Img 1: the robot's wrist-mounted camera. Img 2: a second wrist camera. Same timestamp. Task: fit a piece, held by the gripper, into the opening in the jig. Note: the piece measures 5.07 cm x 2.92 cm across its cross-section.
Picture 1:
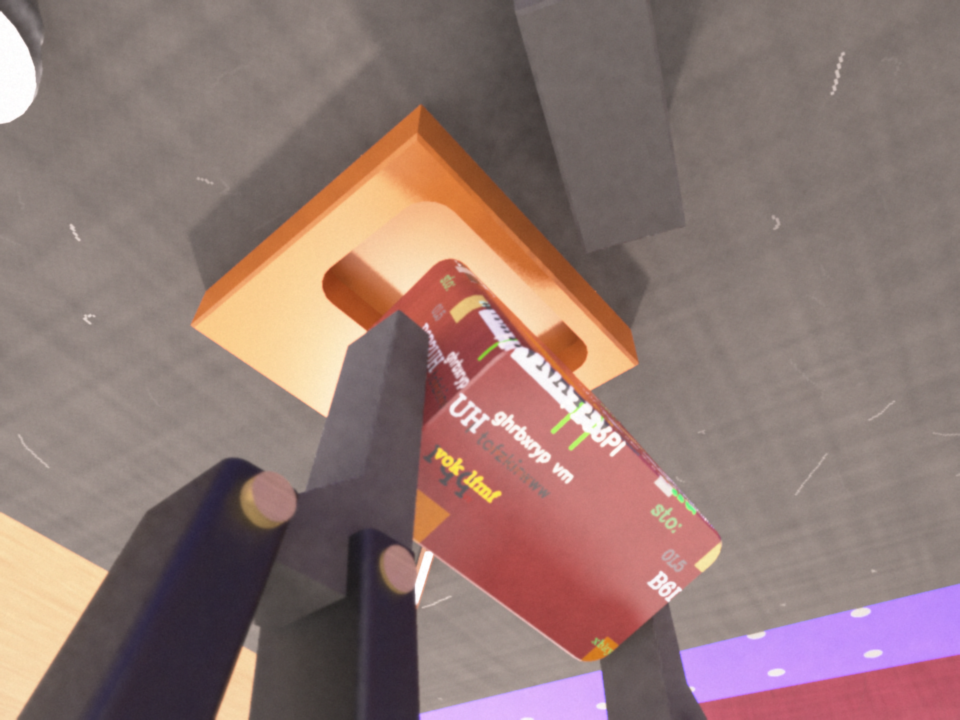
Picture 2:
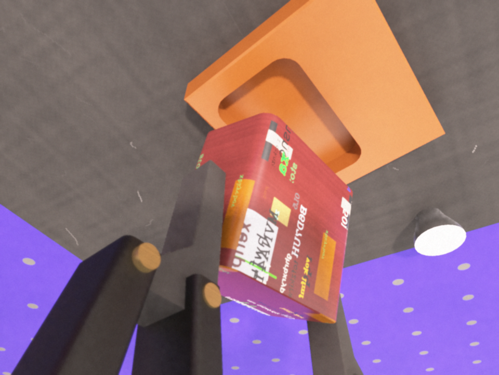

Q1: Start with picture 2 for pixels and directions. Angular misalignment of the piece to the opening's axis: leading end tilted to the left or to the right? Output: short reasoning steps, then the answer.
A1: Leading end at [283, 165]
30 mm back along its center line: [264, 247]
If it were straight, that would be at [290, 233]
The difference has a component of 29.4 px to the left
At about 3.39 px/mm, that's 29.4 / 3.39 = 8.7 mm
Its back end leans asin(8.7 / 30) = 17° that way, so its leading end points to the right
Answer: right
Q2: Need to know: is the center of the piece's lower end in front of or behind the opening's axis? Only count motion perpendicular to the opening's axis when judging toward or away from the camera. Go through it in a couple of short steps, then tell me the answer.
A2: Picture 2: leading end at [283, 165], opening at [292, 133]
Picture 1: leading end at [484, 390], opening at [460, 322]
Let g be the gap along the axis, d the offset away from picture 2's camera, and s the offset to the right in picture 2
s ≈ -4.9 mm
In picture 2 it looks 10.0 mm out along the axis: 0.58 g + 0.81 d + 0.02 s = 10.0
In picture 1 it looks 13.0 mm out along the axis: 0.64 g - 0.74 d + 0.18 s = 13.0
Solving: g = 19.8 mm, d = -1.7 mm
Answer: in front
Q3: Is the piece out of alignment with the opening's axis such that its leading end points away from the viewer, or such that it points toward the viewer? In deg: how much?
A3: toward, 18°
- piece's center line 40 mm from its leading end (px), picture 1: [548, 503]
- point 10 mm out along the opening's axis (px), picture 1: [459, 354]
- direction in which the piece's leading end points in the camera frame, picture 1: [-0.23, -0.37, 0.90]
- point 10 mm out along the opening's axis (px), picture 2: [295, 149]
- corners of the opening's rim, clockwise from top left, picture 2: [210, 108], [288, 49], [367, 156], [296, 194]
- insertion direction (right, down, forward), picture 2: [0.00, -0.68, 0.73]
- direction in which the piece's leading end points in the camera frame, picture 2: [0.24, -0.87, 0.44]
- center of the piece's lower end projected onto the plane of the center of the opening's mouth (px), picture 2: [279, 131]
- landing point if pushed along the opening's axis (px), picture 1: [484, 324]
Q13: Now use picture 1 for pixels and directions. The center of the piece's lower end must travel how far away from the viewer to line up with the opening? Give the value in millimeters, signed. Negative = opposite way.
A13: -0.5
